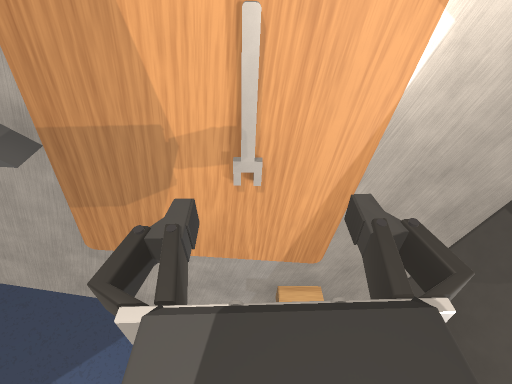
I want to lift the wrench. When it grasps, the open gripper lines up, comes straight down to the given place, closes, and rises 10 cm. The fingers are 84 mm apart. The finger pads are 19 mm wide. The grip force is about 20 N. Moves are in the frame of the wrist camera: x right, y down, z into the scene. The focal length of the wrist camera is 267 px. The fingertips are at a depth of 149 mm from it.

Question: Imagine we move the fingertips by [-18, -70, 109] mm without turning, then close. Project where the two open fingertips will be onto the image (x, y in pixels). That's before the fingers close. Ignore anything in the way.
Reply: [203, 130] and [289, 128]

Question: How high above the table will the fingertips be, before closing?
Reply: 5 mm

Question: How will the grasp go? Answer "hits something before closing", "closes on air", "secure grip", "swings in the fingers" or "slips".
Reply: secure grip

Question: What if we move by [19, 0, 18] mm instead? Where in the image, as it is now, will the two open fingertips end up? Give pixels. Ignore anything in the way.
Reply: [233, 208] and [367, 205]

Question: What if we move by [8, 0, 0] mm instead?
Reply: [211, 211] and [361, 207]

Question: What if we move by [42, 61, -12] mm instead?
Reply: [273, 331] and [435, 326]

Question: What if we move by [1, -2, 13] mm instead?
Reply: [203, 206] and [341, 203]
